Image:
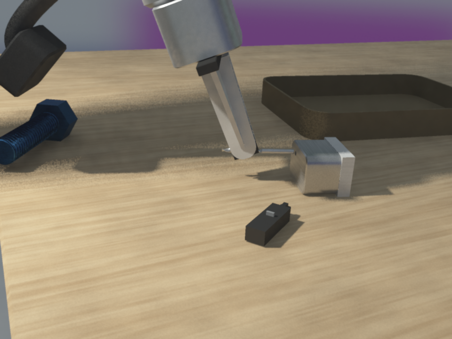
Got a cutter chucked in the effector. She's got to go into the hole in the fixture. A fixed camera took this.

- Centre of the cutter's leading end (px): [293, 151]
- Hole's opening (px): [295, 153]
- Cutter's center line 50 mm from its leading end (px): [224, 150]
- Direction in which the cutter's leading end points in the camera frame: [1.00, 0.02, -0.02]
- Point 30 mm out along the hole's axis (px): [254, 153]
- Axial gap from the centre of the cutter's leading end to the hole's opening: 2 mm
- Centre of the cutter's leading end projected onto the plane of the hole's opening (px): [296, 151]
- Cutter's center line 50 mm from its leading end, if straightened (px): [224, 151]

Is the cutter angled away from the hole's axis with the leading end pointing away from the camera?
No

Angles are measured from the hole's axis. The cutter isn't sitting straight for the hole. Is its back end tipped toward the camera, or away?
Away

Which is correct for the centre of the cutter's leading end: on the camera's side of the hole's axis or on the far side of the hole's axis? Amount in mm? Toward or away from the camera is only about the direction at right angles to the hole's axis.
Can't tell exactly from this view: probably between 10 mm to the camera's side and 2 mm to the far side. I'd look again from closer, or from another side.
